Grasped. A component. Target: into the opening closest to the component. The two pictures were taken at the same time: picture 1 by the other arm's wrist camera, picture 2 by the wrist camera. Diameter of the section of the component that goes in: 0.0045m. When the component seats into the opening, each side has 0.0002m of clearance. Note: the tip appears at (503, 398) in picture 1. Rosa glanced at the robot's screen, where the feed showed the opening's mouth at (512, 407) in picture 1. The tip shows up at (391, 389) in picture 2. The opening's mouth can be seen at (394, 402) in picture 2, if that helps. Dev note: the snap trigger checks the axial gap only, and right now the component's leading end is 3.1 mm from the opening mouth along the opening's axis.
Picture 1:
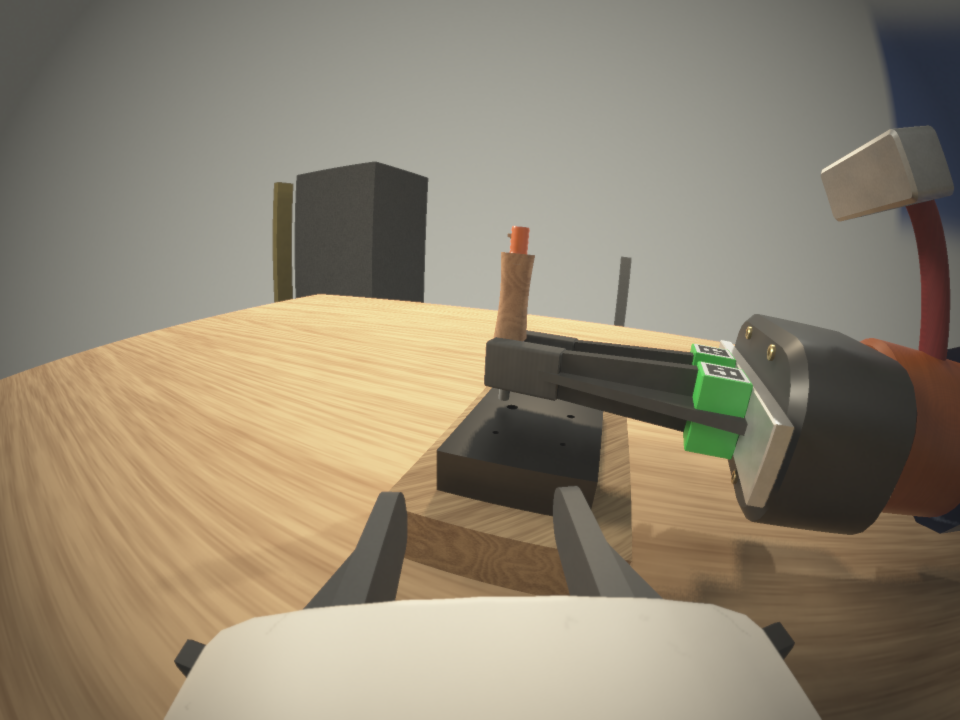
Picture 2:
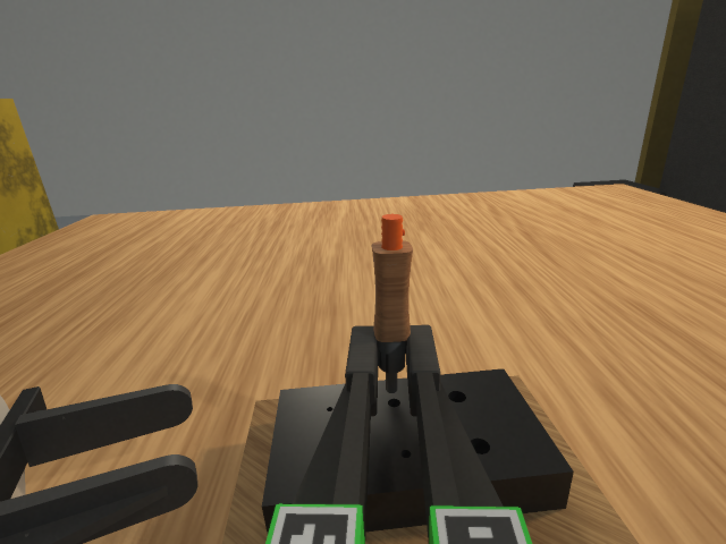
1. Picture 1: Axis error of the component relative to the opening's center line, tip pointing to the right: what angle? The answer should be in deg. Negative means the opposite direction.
-2
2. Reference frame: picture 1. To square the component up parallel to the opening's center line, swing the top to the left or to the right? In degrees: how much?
2° left
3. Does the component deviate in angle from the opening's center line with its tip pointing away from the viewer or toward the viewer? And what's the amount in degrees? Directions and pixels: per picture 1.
1° toward
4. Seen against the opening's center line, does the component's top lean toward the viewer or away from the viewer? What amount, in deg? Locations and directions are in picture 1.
1° away
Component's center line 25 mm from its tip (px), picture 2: (391, 335)
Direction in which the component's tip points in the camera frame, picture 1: [-0.08, 0.96, 0.28]
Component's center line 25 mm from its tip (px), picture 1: (509, 340)
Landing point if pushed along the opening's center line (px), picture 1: (503, 405)
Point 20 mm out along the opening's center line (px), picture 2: (393, 359)
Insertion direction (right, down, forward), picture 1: [-0.05, 0.96, 0.29]
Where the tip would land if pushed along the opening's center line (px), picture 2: (391, 396)
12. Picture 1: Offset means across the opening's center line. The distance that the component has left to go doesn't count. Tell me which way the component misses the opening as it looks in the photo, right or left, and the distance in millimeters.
Left, 3.9 millimeters
